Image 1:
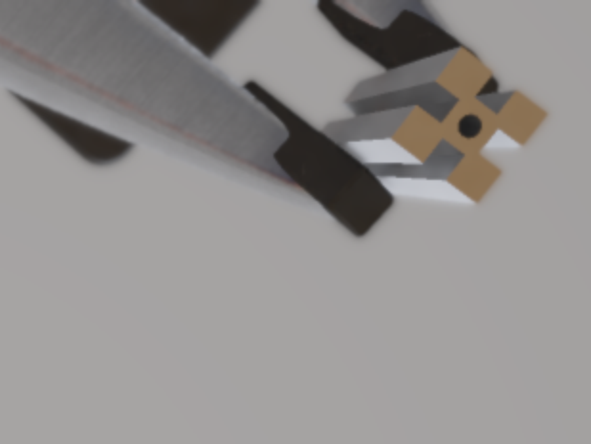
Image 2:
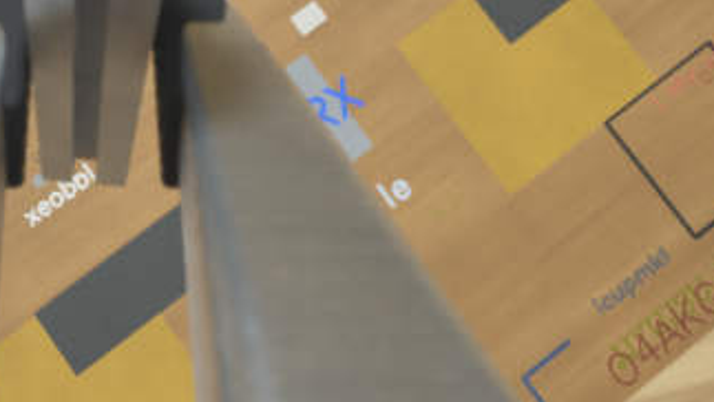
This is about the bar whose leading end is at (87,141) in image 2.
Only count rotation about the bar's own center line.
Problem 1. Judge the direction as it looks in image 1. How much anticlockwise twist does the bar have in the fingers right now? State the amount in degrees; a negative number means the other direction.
5
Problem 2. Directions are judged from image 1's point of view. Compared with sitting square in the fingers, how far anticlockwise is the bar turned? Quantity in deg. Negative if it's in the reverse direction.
5
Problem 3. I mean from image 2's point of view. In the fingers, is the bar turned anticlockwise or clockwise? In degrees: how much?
5° clockwise
